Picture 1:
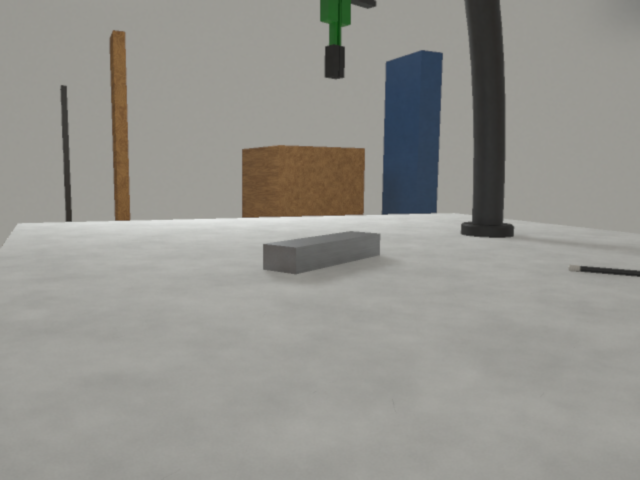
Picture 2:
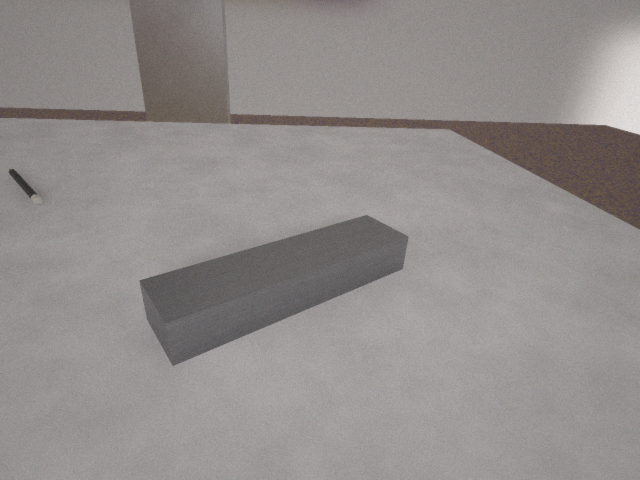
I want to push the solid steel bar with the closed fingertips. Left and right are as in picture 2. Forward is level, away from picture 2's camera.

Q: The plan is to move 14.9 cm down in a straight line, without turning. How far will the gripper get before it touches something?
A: All the way
